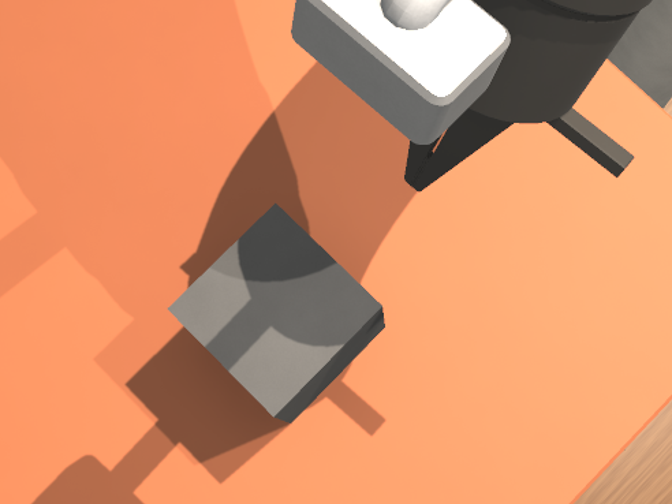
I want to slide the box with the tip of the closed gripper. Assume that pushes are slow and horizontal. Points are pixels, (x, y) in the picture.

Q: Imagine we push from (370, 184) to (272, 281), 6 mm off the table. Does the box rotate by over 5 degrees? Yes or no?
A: Yes
